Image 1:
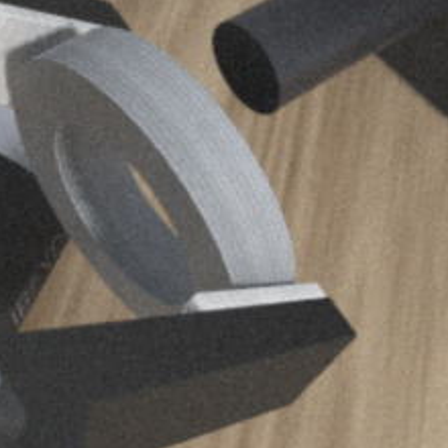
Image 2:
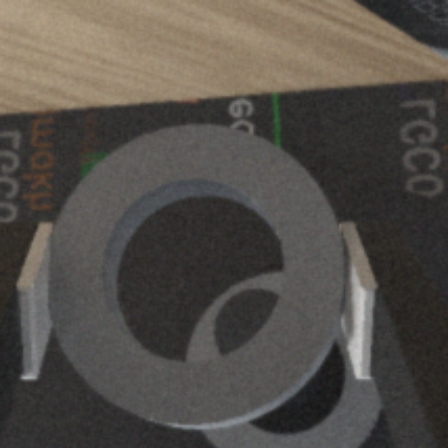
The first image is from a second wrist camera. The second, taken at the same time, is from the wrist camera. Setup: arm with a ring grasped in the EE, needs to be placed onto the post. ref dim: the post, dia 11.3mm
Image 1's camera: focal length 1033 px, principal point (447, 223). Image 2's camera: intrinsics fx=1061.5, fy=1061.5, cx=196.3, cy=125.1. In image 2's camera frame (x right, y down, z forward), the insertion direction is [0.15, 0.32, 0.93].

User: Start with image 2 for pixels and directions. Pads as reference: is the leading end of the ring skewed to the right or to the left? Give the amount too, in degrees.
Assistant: 10 deg right

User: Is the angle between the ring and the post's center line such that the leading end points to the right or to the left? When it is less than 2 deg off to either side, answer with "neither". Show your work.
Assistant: Leading end at (202, 280)
10 mm back along its center line: (188, 263)
If it were straight, that would be at (189, 263)
The difference has a component of 1.3 px to the left
At about 8.61 px/mm, that's 1.3 / 8.61 = 0.2 mm
Its rear end leans asin(0.2 / 10) = 1° that way, so its leading end points to the right
Final answer: neither

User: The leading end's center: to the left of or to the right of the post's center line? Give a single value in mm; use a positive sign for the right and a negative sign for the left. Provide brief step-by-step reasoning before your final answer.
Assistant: Leading end at (202, 280), post at (256, 330)
Gap along the axis ≈ 12.9 mm
Pushed straight on, it lands at (216, 298)
Its miss has a component of 39.6 px to the left
Scale that way ≈ 7.42 px/mm
Offset = 39.6 / 7.42 = 5.3 mm
Final answer: -5.3

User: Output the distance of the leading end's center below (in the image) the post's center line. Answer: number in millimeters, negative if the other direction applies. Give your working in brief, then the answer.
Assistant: Leading end at (202, 280), post at (256, 330)
Gap along the axis ≈ 12.9 mm
Pushed straight on, it lands at (216, 298)
Its miss has a component of 33.6 px toward the top of the picture
Scale that way ≈ 7.49 px/mm
Offset = 33.6 / 7.49 = 4.5 mm
Final answer: -4.5
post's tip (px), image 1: (245, 69)
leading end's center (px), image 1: (180, 181)
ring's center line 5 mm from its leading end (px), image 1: (142, 205)
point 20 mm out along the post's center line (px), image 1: (91, 154)
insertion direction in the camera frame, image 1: [0.66, -0.51, 0.55]
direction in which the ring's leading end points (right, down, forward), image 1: [0.65, -0.52, 0.55]
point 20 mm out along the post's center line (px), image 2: (238, 305)
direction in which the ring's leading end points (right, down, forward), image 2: [0.17, 0.32, 0.93]
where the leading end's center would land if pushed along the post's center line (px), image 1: (273, 125)

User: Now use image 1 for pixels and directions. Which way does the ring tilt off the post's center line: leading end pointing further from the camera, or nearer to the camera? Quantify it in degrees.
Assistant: 0 deg
